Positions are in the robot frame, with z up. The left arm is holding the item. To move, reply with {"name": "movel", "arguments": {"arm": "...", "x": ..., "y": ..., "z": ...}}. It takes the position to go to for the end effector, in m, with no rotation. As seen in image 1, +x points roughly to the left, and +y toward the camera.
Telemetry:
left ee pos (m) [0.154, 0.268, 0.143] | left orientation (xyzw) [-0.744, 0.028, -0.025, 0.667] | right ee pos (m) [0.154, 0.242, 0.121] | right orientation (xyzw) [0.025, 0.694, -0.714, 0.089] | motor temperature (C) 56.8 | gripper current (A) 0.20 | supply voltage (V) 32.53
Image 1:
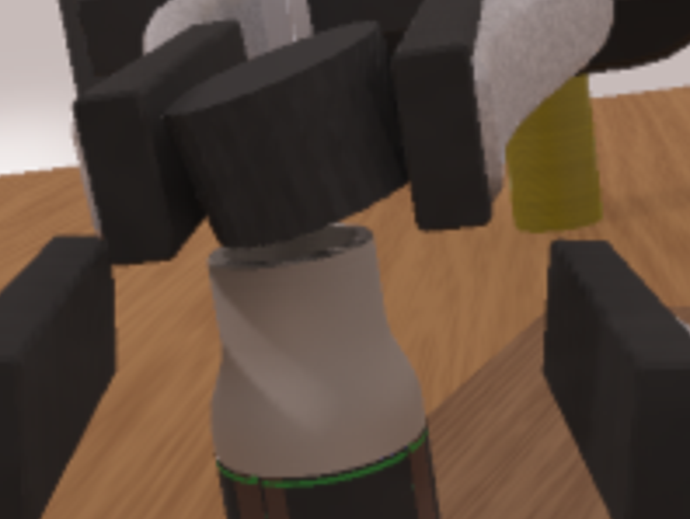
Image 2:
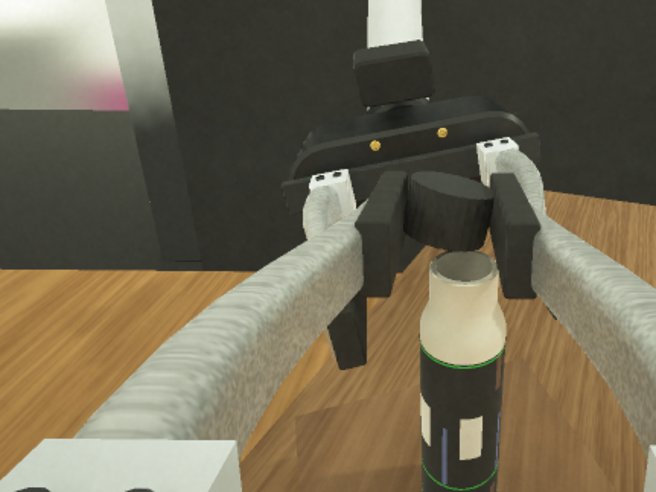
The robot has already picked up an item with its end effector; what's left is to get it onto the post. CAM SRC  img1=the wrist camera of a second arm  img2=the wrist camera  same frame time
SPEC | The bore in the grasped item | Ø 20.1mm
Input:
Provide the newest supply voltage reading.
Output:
32.53 V
